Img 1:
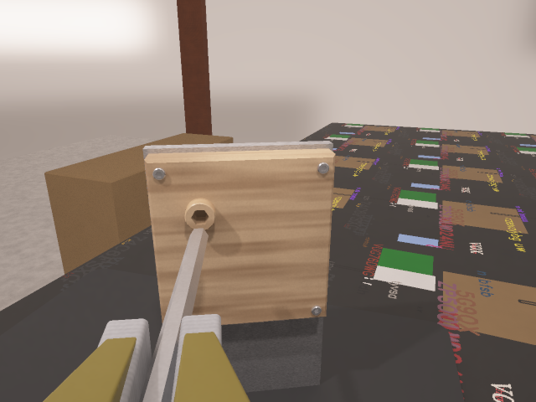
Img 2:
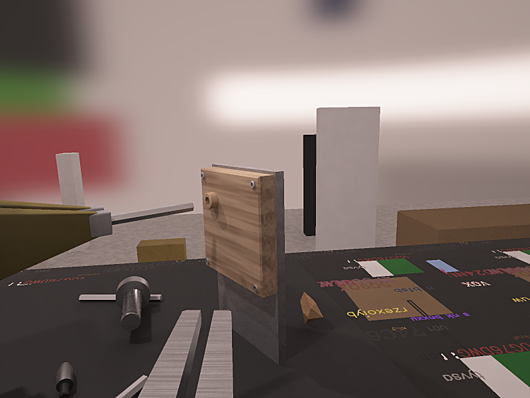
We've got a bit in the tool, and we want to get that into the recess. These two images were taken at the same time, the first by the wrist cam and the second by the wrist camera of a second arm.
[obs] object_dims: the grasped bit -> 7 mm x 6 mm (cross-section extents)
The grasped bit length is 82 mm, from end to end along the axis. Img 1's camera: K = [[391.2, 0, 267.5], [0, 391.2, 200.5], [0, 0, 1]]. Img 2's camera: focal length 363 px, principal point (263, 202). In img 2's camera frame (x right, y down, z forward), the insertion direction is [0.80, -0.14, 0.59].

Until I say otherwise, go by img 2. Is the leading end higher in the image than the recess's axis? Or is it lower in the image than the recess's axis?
Lower

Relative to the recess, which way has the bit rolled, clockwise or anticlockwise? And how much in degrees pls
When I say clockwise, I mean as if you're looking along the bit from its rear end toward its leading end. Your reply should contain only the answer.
1° clockwise

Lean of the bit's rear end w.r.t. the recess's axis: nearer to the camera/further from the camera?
Further

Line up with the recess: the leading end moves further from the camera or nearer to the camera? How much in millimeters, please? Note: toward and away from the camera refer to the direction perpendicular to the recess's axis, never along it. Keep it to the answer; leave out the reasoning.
1 mm nearer

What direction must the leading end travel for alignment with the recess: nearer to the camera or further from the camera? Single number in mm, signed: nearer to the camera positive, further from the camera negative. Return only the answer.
1

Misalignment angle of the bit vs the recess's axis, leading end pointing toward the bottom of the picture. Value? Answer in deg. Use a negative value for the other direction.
-1

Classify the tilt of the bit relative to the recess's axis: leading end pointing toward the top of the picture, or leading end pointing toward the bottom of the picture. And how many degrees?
1° up

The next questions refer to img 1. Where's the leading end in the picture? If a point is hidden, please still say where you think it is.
(199, 235)

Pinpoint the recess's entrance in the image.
(200, 217)

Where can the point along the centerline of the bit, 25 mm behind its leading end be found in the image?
(190, 270)

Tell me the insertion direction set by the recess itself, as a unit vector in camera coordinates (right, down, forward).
[-0.13, -0.34, 0.93]

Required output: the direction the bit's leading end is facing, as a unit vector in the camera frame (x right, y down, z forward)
[-0.05, -0.37, 0.93]

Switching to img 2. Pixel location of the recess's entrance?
(207, 201)

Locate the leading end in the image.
(192, 206)

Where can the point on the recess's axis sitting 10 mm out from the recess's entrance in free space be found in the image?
(195, 202)

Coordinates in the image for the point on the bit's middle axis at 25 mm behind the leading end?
(158, 212)

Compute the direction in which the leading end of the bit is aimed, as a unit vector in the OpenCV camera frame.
[0.84, -0.15, 0.52]

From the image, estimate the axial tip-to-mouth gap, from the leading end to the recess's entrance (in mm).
12

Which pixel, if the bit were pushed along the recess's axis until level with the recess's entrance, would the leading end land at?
(207, 204)

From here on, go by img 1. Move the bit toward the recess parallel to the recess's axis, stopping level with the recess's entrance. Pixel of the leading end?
(200, 222)
